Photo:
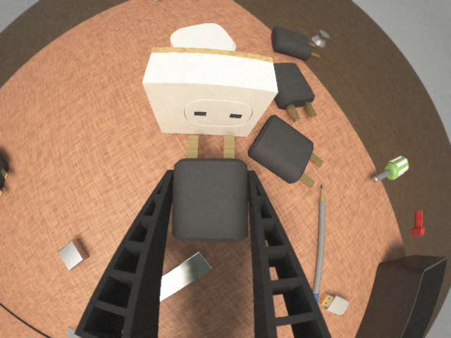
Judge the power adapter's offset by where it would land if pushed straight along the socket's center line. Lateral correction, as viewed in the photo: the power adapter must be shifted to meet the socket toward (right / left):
Right

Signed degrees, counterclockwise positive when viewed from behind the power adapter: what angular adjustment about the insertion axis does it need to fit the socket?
-8

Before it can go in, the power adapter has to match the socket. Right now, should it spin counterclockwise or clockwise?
clockwise

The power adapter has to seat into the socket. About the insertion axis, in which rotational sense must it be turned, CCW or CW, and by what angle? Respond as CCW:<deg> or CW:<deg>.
CW:8

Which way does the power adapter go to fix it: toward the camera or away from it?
Toward the camera, 6.5 mm.
